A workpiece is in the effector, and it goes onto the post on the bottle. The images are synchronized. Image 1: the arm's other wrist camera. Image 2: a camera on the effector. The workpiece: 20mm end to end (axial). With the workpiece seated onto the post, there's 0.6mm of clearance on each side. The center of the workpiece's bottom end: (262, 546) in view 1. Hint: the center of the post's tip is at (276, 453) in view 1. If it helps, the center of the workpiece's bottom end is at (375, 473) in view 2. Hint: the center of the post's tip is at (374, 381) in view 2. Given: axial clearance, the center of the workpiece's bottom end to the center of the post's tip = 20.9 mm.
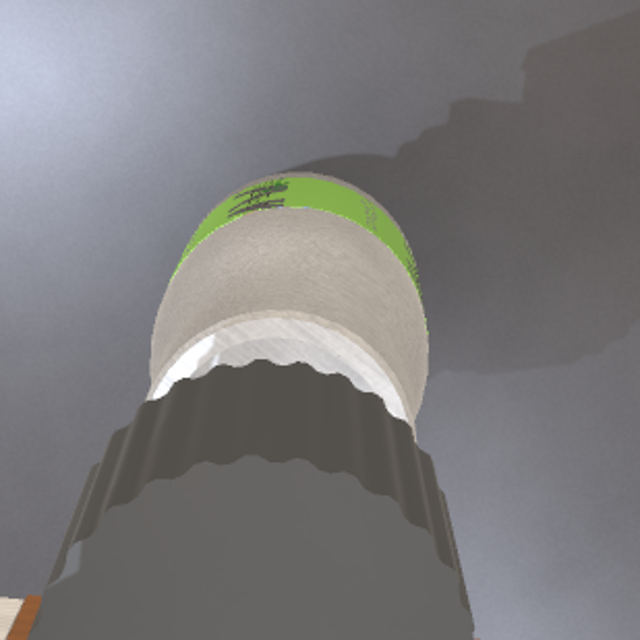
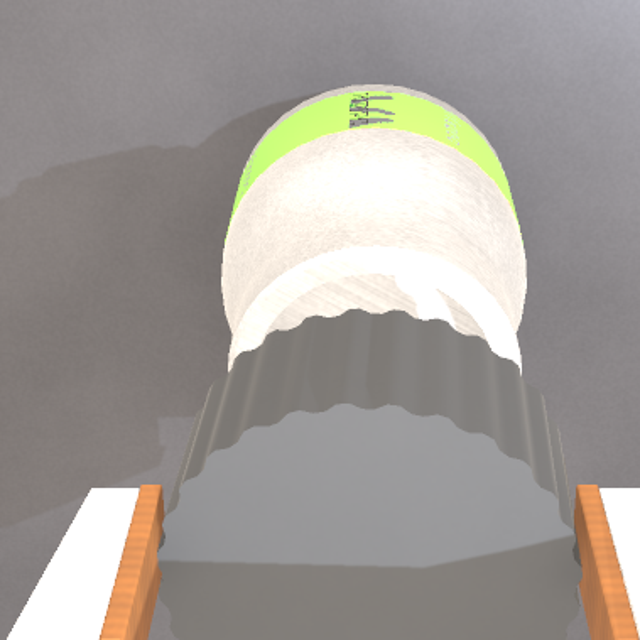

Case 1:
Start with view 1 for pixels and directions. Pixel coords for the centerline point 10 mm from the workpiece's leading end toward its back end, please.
(258, 606)
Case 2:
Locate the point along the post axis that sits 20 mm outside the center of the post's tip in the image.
(262, 546)
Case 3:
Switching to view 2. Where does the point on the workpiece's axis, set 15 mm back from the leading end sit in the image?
(369, 552)
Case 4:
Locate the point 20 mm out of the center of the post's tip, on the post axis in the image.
(375, 466)
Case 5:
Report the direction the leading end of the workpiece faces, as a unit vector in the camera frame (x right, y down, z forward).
[0.05, -0.40, 0.92]
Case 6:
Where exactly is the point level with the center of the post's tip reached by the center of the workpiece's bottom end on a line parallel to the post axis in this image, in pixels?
(374, 384)
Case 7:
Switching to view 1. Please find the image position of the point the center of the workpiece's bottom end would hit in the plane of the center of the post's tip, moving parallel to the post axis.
(276, 449)
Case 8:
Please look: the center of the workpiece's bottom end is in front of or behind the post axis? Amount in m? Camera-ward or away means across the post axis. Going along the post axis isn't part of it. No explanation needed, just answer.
0.001 m in front
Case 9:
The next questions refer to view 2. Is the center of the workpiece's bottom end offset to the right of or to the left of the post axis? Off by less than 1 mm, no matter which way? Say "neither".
neither
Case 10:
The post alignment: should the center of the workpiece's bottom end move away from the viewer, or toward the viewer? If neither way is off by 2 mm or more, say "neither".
neither
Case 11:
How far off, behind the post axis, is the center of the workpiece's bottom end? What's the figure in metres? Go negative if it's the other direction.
0.001
